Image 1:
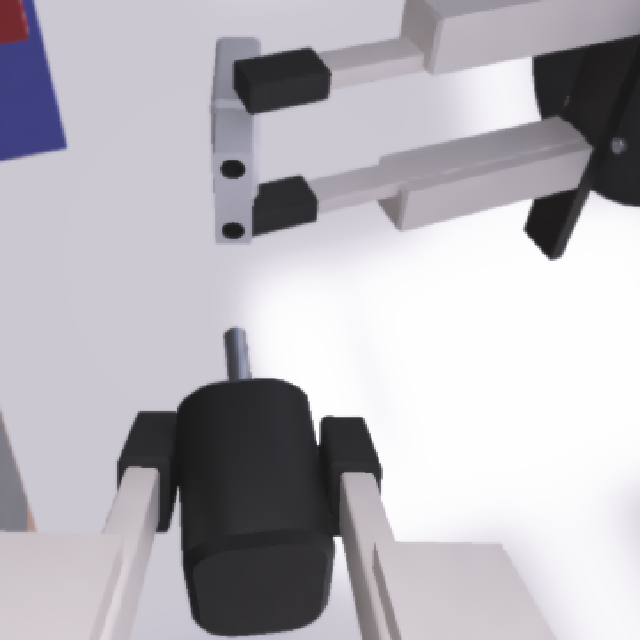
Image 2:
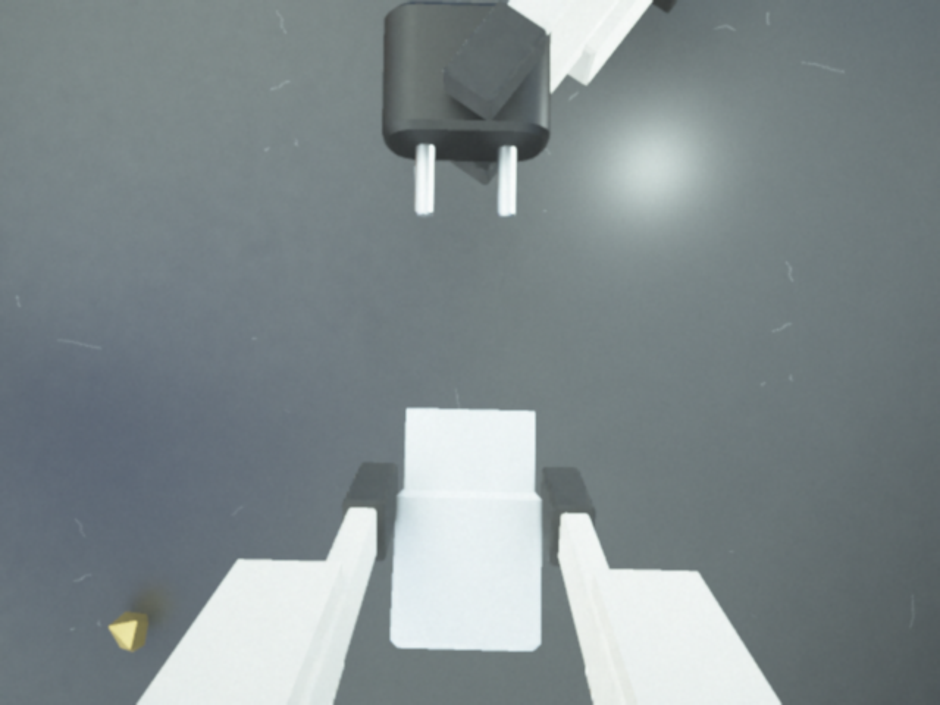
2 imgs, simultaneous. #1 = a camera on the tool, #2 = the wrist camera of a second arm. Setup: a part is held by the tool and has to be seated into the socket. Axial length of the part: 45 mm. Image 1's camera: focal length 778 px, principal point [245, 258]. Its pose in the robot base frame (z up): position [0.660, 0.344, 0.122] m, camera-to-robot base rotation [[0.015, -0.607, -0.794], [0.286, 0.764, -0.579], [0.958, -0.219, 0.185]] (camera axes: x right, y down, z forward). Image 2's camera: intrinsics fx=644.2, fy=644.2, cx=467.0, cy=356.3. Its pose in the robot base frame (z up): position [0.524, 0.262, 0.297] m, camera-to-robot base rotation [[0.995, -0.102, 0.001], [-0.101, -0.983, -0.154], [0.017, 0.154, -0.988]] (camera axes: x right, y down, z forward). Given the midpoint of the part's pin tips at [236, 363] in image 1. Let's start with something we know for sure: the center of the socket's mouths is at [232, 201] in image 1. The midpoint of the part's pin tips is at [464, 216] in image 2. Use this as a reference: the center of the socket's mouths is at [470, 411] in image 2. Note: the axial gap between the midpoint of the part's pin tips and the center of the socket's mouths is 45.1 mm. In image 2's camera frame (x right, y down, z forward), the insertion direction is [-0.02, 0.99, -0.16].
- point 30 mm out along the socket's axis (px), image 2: [474, 282]

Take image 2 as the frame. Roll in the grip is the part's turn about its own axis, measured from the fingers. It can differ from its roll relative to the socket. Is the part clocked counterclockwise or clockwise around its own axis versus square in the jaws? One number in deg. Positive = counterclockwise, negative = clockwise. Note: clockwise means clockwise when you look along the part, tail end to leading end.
2
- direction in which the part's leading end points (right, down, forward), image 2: [-0.01, 1.00, -0.04]

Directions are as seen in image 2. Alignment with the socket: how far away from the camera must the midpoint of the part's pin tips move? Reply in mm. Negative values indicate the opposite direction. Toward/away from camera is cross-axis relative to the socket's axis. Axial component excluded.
2

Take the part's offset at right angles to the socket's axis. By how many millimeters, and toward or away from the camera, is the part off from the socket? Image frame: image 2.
2 mm toward the camera.
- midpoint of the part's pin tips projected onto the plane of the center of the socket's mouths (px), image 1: [242, 209]
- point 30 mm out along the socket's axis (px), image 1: [228, 296]
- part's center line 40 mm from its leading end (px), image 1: [257, 565]
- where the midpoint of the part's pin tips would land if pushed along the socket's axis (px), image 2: [459, 410]

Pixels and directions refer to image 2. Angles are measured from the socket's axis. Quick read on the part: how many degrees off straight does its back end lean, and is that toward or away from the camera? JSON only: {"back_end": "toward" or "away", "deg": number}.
{"back_end": "toward", "deg": 7}

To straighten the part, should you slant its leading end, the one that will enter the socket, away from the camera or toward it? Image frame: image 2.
toward

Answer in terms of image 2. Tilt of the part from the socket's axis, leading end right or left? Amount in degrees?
right, 1°

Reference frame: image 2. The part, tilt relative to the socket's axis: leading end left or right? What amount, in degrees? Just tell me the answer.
right, 1°

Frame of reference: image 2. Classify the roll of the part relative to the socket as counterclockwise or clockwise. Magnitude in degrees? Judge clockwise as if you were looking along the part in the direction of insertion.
counterclockwise, 2°

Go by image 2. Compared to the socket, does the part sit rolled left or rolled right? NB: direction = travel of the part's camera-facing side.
right

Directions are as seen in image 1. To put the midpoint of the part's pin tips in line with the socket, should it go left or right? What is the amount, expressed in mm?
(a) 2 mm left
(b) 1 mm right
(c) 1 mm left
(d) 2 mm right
a

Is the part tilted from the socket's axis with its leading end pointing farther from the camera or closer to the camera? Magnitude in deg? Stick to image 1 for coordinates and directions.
0°
